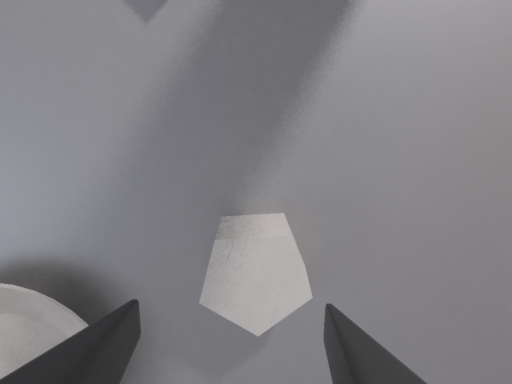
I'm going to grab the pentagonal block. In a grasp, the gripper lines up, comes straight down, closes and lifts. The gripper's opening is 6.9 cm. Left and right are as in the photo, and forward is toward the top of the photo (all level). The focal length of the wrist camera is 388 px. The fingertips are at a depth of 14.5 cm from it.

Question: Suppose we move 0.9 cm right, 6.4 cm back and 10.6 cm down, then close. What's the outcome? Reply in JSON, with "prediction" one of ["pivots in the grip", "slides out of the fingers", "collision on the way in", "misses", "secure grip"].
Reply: {"prediction": "slides out of the fingers"}

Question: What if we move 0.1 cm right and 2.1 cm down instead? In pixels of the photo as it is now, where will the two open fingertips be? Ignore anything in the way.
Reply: (157, 289) and (319, 293)

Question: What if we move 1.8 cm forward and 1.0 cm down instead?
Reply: (143, 262) and (322, 266)
